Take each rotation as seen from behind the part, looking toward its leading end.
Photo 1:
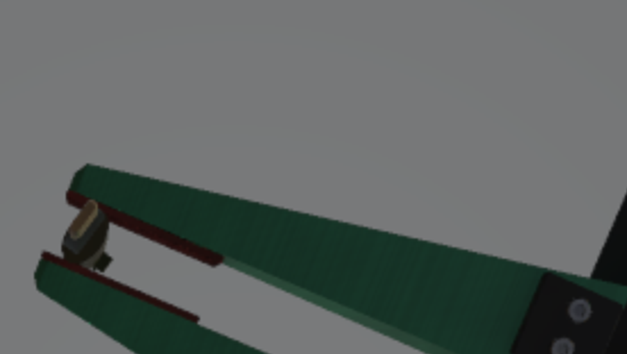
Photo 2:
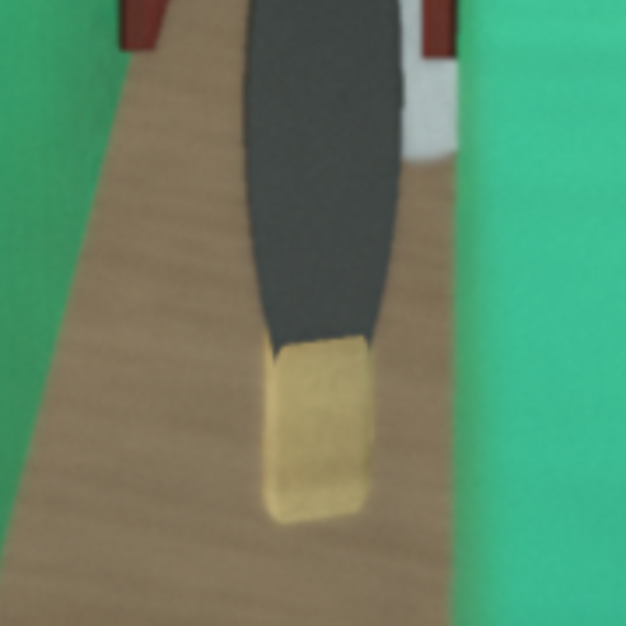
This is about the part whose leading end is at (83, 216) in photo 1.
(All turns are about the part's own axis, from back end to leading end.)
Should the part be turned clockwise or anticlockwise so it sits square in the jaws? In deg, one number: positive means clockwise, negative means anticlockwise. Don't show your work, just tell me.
15

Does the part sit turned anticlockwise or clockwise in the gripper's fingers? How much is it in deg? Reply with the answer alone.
anticlockwise, 15°
